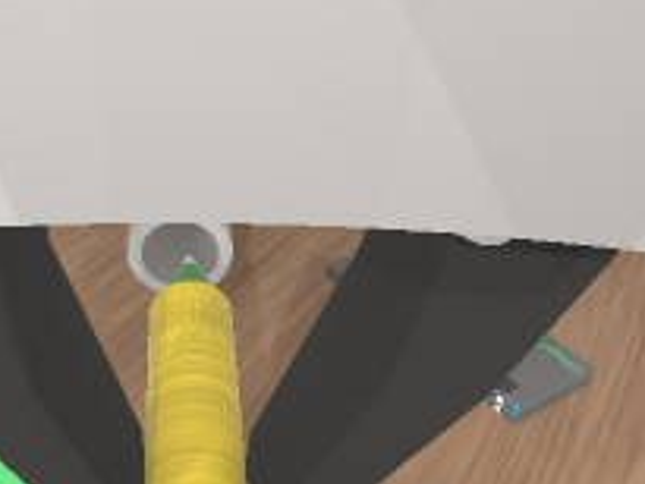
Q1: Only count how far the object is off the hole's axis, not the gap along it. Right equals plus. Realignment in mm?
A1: -1.8 mm

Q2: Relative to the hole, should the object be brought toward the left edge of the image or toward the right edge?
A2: It should be brought toward the left edge.

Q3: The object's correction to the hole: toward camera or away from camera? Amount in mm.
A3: Away from camera, 5.1 mm.

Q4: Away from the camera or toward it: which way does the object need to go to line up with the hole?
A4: away
